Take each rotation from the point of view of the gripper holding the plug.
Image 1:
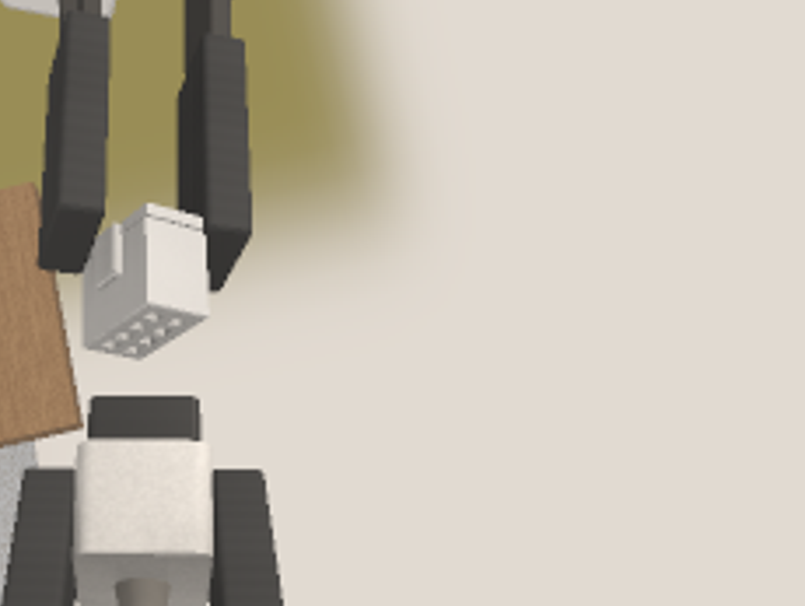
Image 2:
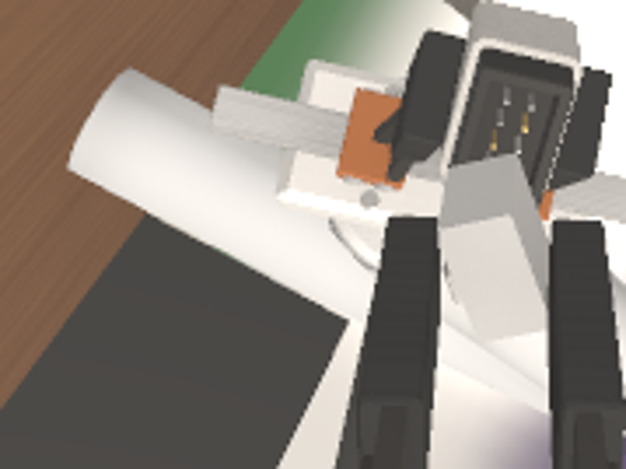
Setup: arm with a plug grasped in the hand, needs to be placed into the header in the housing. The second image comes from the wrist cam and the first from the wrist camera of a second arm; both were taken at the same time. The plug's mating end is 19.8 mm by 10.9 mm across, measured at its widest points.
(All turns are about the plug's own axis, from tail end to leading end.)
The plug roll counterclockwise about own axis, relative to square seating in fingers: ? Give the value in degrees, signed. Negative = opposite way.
18
